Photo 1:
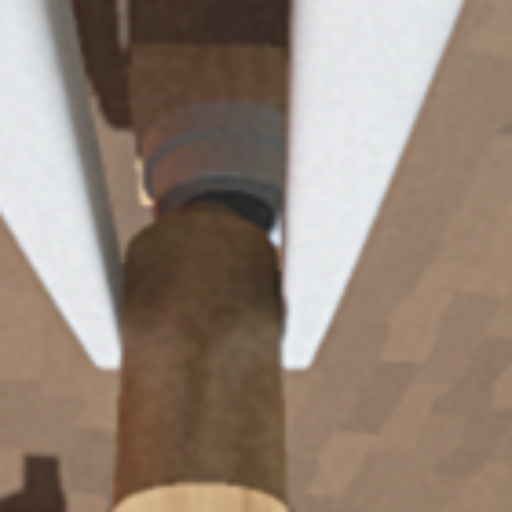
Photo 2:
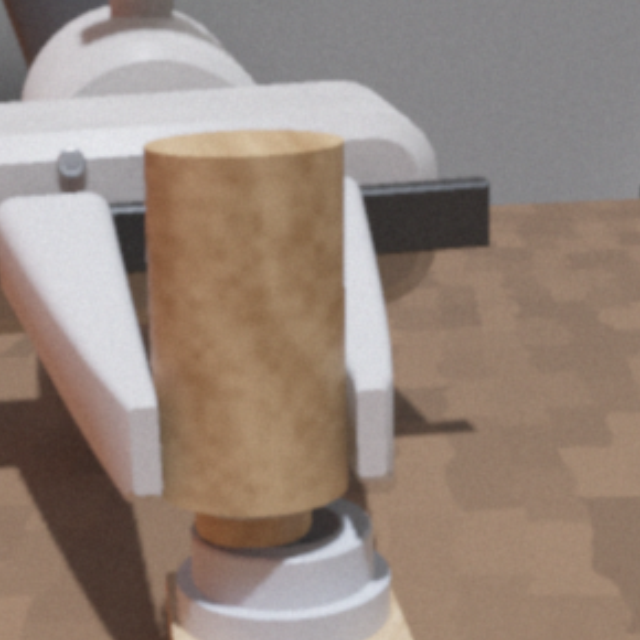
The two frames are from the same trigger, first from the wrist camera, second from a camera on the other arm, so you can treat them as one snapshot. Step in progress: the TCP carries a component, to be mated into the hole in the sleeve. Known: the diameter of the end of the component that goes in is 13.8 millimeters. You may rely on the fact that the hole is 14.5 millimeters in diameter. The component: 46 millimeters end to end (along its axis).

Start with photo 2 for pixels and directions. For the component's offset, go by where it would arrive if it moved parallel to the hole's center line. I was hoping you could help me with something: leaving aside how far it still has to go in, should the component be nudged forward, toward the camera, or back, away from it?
back
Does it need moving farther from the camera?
Yes.
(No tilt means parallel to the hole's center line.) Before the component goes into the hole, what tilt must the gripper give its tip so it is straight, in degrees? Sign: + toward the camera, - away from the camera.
-3.0°
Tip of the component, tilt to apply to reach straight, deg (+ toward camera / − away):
-3.0°
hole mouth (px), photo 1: [226, 218]
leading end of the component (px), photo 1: [202, 228]
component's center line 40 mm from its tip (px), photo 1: [200, 476]
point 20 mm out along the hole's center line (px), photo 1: [224, 338]
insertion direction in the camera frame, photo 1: [0.00, -0.88, 0.47]
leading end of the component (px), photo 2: [253, 528]
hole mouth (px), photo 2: [280, 523]
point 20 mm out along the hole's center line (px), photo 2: [274, 365]
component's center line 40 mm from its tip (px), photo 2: [244, 194]
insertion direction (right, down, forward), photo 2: [0.05, 0.94, 0.33]
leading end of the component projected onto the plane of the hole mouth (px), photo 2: [253, 532]
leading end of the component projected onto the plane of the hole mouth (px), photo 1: [202, 225]
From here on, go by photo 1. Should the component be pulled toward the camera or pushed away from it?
pulled
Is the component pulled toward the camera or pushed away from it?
pushed
